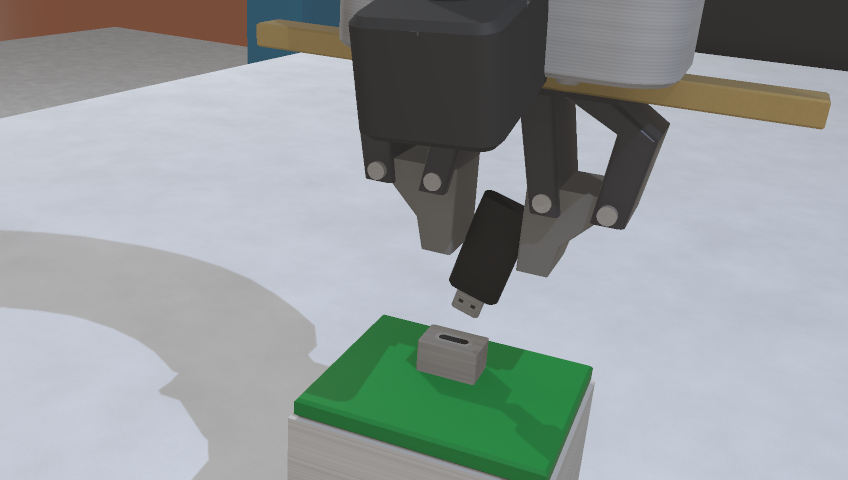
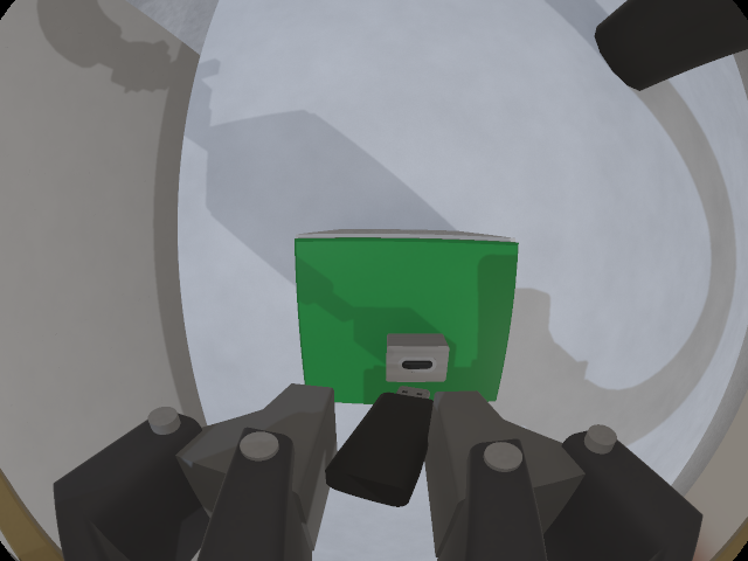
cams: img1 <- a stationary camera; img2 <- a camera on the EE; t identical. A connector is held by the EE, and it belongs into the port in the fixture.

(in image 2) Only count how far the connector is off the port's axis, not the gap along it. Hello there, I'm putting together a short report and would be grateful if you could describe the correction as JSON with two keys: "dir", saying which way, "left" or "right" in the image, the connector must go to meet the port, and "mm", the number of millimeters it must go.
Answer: {"dir": "right", "mm": 1.8}
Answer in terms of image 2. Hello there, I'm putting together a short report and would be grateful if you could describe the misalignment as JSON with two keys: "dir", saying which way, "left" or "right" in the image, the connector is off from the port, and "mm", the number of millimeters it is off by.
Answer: {"dir": "left", "mm": 1.8}
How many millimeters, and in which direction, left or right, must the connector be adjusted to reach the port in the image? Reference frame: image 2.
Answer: 1.8 mm, right
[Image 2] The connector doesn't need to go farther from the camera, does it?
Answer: No, it doesn't.
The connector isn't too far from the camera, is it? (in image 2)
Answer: Yes, it is.
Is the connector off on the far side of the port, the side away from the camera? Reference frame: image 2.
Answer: Yes
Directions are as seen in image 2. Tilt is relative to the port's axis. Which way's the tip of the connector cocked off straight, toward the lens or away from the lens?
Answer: Away
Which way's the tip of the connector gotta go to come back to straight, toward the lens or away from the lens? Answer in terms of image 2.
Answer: Toward
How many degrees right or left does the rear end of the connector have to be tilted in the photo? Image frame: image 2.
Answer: 15° right.
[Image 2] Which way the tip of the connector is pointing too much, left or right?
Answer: It points too much to the right.
